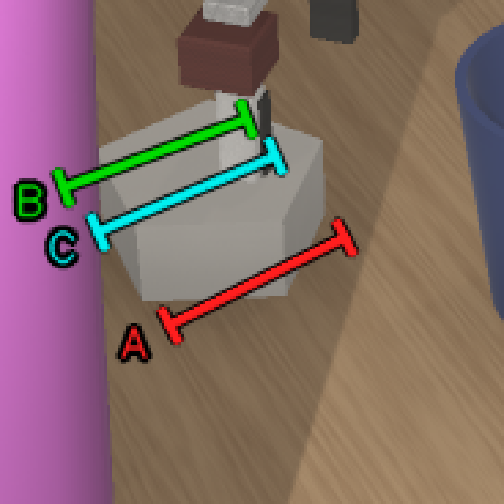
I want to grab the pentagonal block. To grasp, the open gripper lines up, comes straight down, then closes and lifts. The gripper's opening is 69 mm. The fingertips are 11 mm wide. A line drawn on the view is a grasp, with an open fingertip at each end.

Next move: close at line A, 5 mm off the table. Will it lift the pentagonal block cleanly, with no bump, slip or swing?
No.
